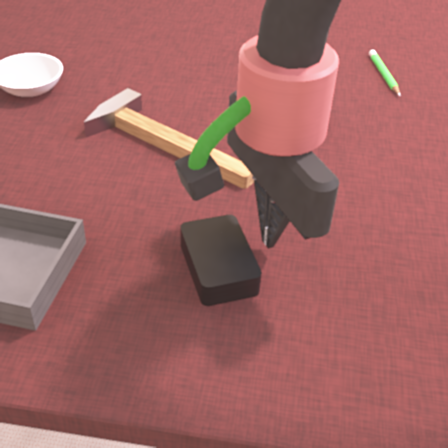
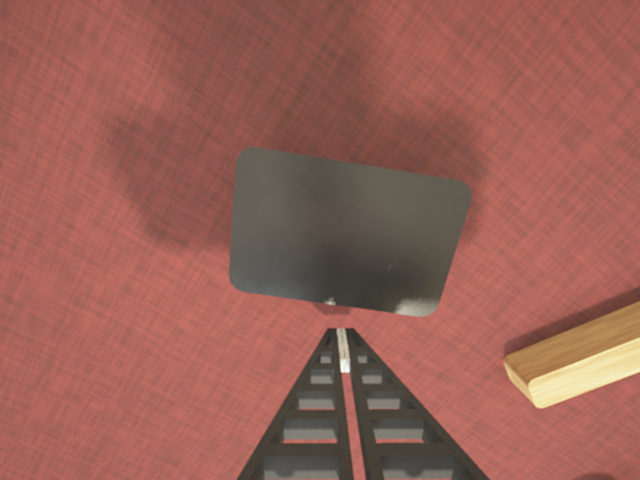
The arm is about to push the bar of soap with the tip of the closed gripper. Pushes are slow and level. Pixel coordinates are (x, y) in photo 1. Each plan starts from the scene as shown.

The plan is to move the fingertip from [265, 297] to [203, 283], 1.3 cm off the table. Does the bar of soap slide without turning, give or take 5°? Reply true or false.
false

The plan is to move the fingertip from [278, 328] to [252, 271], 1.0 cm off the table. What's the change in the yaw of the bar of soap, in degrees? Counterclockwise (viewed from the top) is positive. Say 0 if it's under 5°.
18

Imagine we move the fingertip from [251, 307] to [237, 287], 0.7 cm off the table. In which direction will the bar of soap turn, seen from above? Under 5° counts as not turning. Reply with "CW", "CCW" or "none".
none

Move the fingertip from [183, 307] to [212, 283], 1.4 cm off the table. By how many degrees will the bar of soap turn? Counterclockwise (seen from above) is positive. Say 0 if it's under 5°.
12

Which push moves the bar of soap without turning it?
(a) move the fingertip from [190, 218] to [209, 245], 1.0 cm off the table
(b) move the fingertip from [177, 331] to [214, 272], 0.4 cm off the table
(a)

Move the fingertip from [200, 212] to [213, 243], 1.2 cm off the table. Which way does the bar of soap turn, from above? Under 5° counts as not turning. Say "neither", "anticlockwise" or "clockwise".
neither

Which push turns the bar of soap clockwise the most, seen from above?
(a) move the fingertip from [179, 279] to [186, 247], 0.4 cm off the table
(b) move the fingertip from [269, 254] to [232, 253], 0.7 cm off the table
(a)

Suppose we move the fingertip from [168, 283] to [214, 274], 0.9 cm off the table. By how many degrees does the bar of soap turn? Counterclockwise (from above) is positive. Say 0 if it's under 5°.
14

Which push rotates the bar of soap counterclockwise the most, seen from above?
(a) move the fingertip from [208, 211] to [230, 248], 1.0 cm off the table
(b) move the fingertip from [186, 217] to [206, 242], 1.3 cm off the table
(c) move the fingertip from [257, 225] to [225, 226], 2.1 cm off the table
(c)
